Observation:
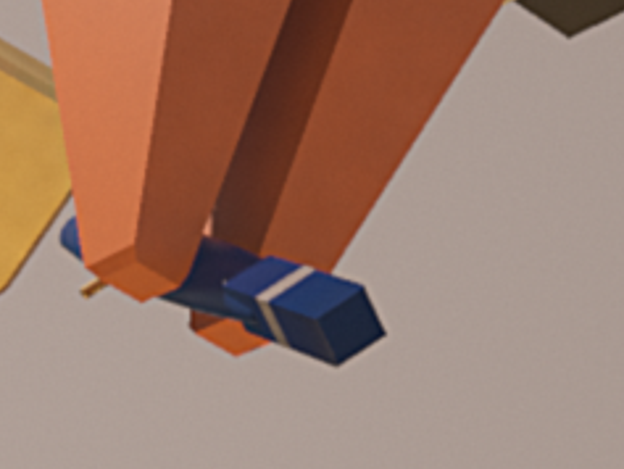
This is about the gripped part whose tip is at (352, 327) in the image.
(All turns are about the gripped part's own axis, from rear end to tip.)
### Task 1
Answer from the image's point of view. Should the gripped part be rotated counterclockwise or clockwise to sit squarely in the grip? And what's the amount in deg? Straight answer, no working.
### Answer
counterclockwise, 30 deg

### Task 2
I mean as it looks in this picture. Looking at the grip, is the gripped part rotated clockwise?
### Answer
yes

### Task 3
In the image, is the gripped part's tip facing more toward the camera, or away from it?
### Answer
toward
